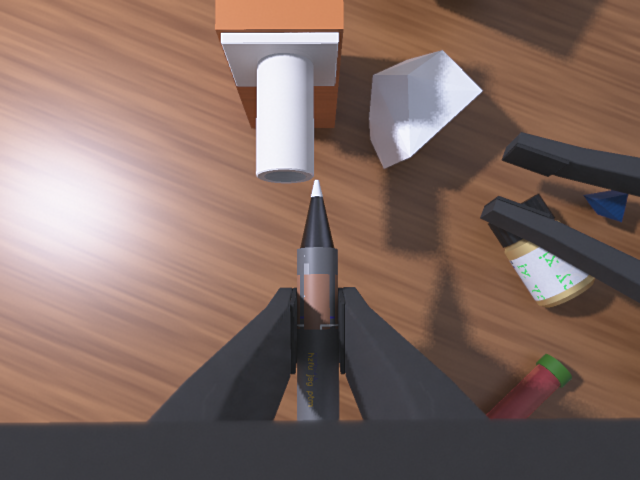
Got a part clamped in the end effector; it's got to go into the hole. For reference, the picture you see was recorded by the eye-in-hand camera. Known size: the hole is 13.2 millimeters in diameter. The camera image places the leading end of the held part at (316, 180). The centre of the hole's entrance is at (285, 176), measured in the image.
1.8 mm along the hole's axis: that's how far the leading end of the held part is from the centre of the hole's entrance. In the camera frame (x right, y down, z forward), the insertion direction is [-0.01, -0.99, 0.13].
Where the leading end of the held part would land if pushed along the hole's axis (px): (316, 174)
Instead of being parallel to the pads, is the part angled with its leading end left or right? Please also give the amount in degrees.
0°
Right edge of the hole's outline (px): (306, 176)
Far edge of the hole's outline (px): (285, 181)
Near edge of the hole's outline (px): (284, 171)
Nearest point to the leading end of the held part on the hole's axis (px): (285, 182)
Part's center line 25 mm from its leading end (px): (317, 260)
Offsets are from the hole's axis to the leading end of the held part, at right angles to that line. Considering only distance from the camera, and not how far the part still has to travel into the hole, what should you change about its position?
Move it farther from the camera
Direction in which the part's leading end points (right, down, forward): [-0.01, -0.99, 0.13]
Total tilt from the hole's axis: 0°
